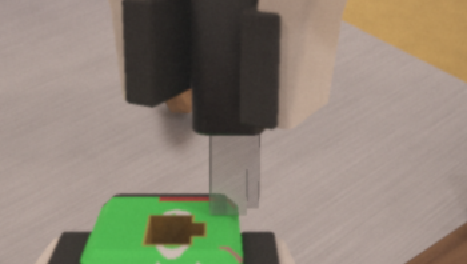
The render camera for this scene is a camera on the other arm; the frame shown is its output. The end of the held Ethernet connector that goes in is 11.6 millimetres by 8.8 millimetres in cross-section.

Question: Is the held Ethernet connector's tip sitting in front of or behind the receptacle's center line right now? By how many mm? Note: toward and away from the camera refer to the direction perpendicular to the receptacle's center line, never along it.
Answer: behind, 11.3 mm

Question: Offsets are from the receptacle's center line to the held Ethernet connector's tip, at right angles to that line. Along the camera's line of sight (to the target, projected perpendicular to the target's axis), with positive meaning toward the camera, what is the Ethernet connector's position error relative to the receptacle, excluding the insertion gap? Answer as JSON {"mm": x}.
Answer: {"mm": -11.3}

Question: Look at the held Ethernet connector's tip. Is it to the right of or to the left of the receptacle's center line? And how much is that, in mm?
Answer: right, 10.4 mm

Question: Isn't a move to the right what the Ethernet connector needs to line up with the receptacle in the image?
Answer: No

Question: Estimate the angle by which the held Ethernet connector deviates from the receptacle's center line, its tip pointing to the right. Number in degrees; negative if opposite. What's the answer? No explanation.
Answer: 0

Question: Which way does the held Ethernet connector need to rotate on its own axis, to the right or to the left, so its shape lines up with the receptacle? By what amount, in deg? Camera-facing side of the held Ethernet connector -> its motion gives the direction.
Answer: right, 2°

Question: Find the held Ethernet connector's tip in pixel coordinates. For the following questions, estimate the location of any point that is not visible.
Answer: (228, 203)

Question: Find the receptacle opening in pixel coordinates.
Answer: (169, 229)

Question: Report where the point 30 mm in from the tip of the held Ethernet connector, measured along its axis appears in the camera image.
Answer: (229, 41)

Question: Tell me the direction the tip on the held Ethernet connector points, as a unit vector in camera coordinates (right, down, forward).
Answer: [0.00, 0.98, 0.22]

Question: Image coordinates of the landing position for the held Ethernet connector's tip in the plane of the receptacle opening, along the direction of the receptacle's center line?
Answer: (228, 204)

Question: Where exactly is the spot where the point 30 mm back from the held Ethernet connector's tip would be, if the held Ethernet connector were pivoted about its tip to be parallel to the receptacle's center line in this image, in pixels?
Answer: (229, 41)
